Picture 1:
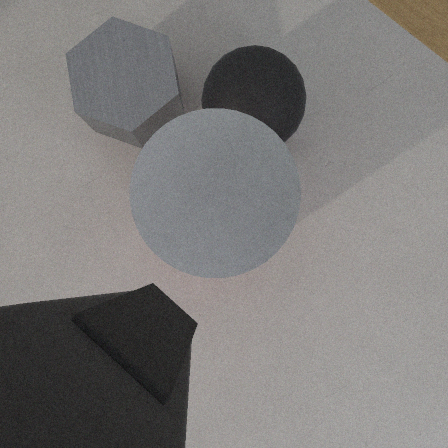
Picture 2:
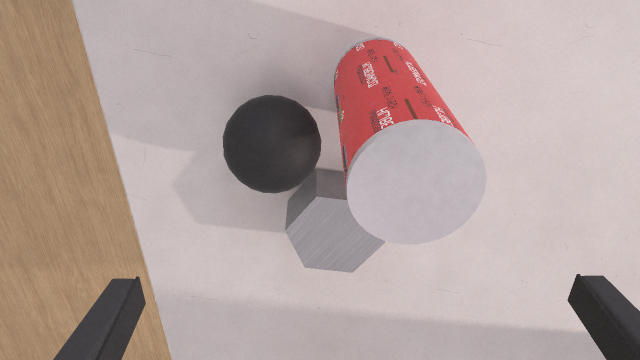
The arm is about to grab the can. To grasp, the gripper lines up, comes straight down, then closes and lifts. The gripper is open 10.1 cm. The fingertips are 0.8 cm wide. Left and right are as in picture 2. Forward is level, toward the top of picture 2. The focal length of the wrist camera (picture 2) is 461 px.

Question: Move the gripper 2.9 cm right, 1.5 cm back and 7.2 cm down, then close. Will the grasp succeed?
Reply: Yes.
